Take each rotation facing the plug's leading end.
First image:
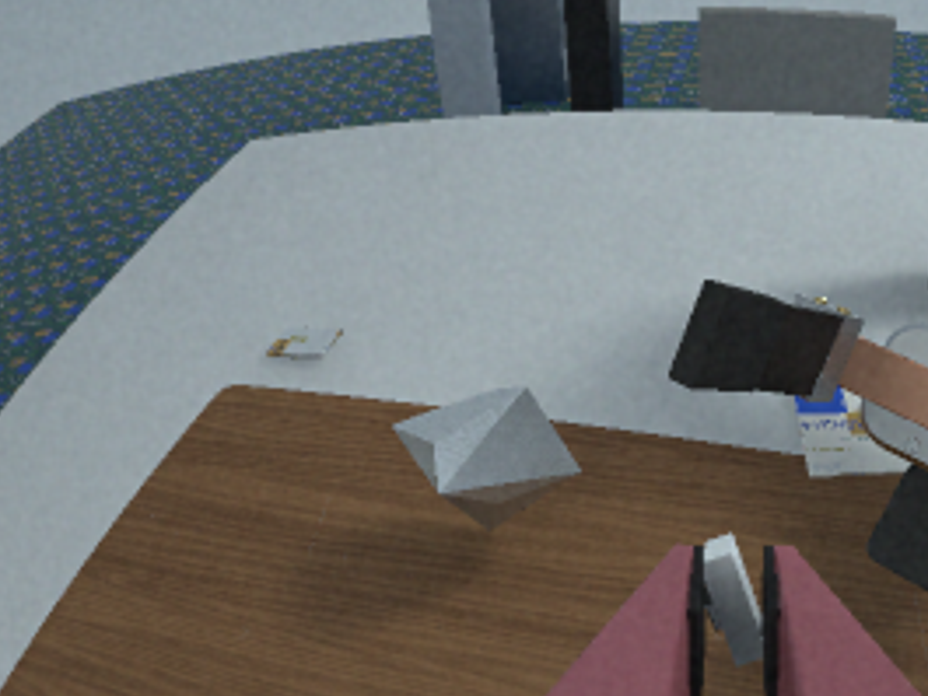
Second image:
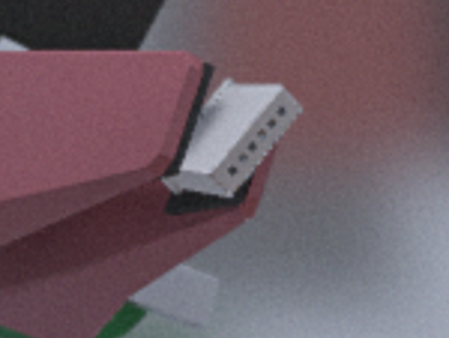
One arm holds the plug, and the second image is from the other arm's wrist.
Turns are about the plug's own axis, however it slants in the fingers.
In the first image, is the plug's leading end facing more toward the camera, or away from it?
Away
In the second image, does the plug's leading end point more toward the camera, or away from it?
Toward
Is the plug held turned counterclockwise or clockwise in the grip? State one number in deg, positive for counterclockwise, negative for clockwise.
-19
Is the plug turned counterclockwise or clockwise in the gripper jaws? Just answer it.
Clockwise
